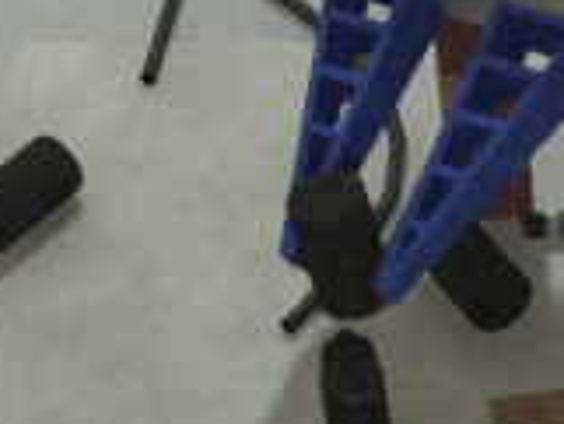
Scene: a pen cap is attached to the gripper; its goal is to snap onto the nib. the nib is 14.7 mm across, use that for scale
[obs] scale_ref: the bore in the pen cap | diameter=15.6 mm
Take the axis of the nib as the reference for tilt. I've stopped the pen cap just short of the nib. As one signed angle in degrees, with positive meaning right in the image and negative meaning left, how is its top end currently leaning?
-8°
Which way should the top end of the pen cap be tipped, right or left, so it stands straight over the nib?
It should be tipped right.
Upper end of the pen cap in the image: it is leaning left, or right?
left
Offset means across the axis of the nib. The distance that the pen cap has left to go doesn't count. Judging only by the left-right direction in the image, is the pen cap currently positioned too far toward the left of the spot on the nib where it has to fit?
No
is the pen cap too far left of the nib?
no
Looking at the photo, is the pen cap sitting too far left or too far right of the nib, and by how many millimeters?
Too far right, 4 mm
